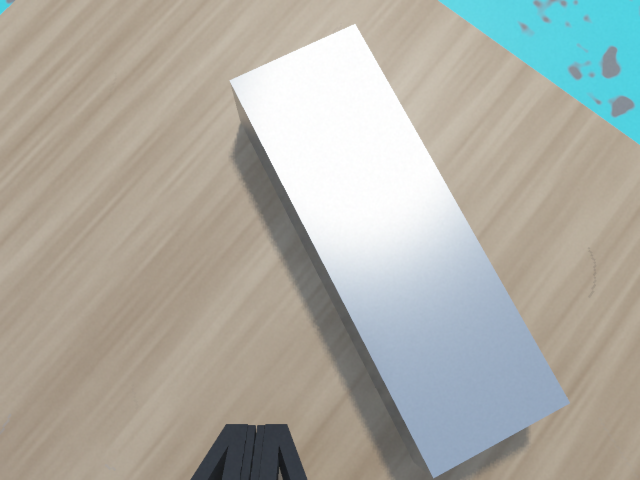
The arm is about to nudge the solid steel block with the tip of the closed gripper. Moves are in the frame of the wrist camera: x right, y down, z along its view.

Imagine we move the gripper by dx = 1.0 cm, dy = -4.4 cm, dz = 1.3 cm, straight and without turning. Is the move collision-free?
No.
